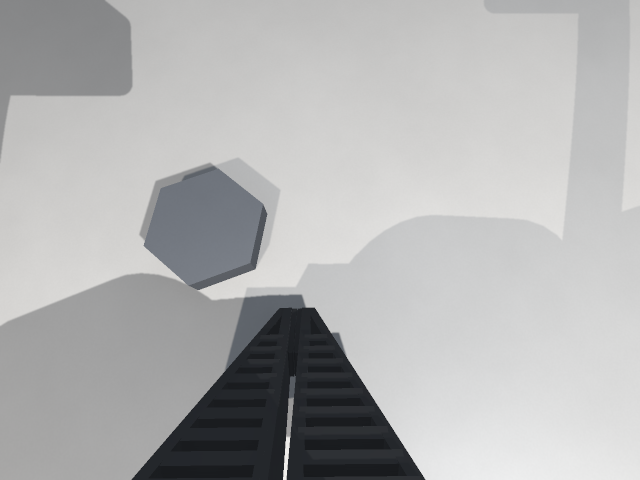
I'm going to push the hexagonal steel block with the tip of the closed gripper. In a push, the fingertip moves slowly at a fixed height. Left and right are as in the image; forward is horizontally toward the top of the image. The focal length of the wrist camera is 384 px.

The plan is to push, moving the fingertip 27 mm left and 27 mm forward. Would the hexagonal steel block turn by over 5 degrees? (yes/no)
no
